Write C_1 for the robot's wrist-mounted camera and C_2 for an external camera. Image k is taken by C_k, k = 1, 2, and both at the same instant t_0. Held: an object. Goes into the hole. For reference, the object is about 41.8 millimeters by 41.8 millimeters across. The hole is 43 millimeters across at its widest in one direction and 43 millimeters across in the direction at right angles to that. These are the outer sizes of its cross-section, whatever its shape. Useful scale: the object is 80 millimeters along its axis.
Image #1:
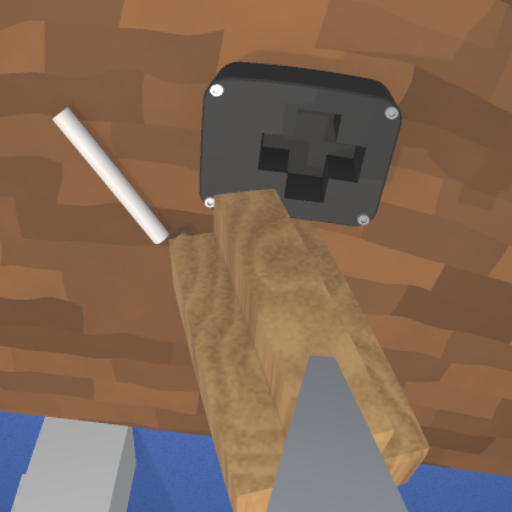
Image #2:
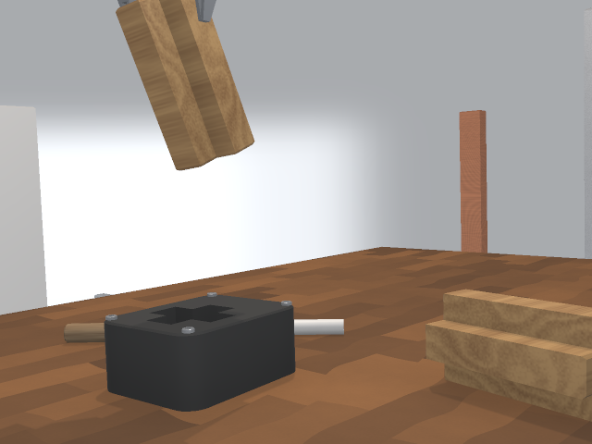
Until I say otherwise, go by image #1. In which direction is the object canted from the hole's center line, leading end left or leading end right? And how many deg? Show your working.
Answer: Leading end at (240, 247)
50 mm back along its center line: (291, 378)
If it were straight, that would be at (219, 367)
The difference has a component of 71.3 px right
At about 4.33 px/mm, that's 71.3 / 4.33 = 16.5 mm
Its rear end leans asin(16.5 / 50) = 19° that way, so its leading end points left
Final answer: left, 19°

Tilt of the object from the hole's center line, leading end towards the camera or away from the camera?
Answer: towards

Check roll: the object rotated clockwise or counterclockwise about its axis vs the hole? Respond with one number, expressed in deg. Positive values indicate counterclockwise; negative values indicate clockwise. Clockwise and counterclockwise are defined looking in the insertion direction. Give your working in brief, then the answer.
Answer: Across its leading end, its midline runs from (174, 258) to (303, 240)
Matched to the hole, that would run from (174, 256) to (303, 241)
So it's rolled about 2° counterclockwise
Final answer: 2

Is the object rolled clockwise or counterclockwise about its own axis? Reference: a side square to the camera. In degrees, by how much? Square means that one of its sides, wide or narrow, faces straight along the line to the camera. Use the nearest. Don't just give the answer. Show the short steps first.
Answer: Across its leading end, its midline runs from (174, 258) to (303, 240)
Square to the camera, that would run from (178, 272) to (303, 224)
So it's rolled about 18° clockwise
Final answer: clockwise, 18°
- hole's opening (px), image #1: (311, 157)
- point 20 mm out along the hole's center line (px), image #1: (311, 176)
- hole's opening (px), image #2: (191, 314)
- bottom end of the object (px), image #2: (215, 155)
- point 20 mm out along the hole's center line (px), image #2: (190, 273)
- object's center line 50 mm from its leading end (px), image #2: (179, 59)
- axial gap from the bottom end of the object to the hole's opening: 77.4 mm
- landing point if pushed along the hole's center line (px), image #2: (221, 306)
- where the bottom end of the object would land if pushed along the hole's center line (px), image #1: (259, 153)
